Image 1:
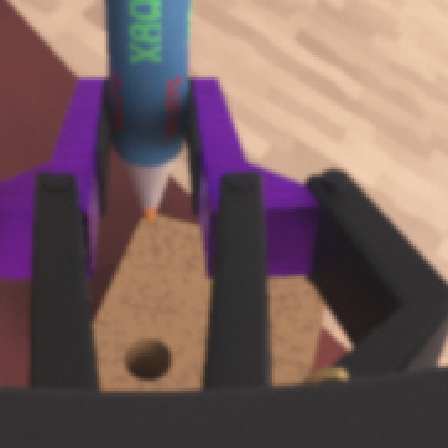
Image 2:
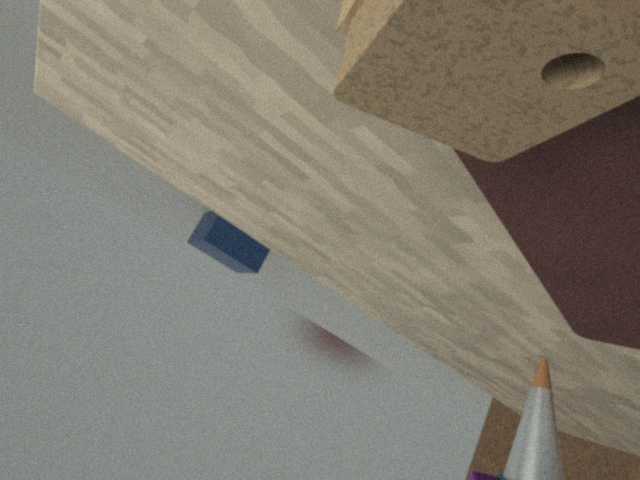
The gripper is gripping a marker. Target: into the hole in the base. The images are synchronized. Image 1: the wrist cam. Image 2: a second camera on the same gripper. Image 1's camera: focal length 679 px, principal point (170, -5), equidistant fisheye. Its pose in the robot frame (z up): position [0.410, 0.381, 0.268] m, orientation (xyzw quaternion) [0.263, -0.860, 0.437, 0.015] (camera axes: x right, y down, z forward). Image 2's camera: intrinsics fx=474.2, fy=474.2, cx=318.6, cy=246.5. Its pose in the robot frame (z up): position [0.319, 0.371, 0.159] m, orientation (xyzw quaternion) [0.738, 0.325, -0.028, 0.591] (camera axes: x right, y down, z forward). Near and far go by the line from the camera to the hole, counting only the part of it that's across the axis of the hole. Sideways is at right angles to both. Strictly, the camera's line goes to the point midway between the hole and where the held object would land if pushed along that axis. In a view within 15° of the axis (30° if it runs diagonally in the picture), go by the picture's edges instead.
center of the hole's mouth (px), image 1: (148, 359)
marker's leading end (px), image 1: (149, 219)
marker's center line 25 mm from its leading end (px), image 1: (148, 155)
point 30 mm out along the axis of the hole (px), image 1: (148, 322)
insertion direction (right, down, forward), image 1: [-0.04, 0.82, 0.58]
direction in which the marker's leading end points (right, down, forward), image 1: [-0.02, 0.81, 0.58]
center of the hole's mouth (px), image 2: (572, 71)
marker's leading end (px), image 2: (544, 358)
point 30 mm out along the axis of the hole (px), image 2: (563, 160)
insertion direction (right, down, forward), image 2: [0.22, -0.95, 0.24]
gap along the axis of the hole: 8.7 cm
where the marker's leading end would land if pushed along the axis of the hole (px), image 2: (573, 73)
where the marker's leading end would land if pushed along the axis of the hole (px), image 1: (146, 357)

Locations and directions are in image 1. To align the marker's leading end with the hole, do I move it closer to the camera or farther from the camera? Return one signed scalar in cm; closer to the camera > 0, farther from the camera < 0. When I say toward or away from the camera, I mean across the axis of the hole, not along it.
0.1

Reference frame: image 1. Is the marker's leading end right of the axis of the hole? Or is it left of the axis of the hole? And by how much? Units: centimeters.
0.1 cm left

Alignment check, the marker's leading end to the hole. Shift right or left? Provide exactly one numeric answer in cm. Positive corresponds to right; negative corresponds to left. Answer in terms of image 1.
0.1

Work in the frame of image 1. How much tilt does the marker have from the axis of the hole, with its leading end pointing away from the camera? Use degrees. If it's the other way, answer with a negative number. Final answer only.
0

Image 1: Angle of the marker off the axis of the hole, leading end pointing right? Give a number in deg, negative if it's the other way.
1

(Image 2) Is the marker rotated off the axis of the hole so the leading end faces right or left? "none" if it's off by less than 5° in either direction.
none
